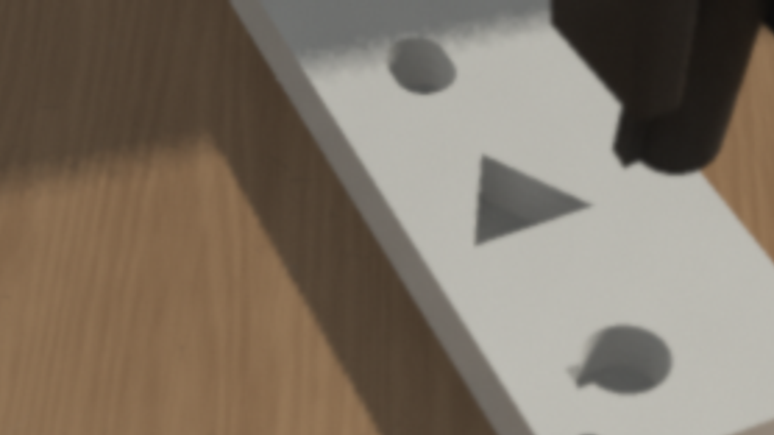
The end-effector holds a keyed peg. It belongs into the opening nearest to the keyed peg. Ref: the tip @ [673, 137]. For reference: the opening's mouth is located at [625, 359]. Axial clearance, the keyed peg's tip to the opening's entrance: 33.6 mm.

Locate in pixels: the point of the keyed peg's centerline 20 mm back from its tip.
[705, 22]

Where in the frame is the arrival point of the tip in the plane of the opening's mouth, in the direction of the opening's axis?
[638, 321]

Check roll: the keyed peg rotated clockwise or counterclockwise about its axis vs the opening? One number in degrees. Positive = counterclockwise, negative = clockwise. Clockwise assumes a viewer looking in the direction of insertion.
2

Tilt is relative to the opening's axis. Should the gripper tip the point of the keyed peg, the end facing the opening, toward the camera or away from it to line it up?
Toward the camera

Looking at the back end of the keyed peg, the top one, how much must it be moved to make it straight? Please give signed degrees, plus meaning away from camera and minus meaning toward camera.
+11°

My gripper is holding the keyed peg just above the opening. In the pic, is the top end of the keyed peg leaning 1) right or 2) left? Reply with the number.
1

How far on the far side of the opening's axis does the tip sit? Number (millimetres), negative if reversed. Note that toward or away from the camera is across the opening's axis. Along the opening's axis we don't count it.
8.2

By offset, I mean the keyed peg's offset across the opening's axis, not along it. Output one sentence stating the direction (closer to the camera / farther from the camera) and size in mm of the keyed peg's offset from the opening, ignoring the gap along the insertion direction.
The keyed peg is 8.2 mm farther from the camera.
